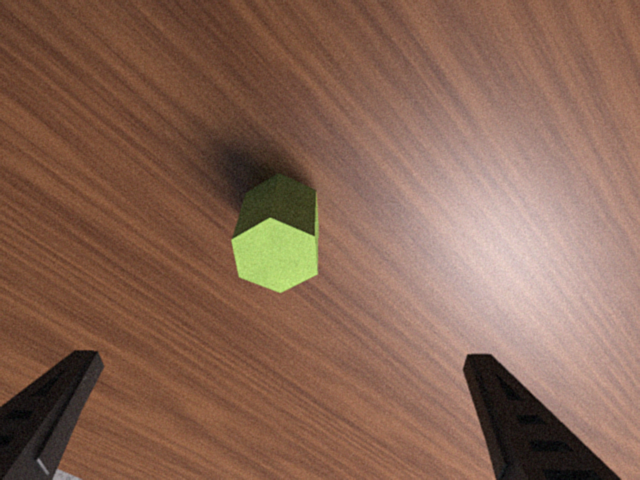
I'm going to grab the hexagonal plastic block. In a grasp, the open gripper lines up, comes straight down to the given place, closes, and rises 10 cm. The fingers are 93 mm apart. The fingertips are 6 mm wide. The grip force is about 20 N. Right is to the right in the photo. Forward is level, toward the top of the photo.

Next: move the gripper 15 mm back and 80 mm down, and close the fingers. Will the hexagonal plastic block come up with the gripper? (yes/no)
yes
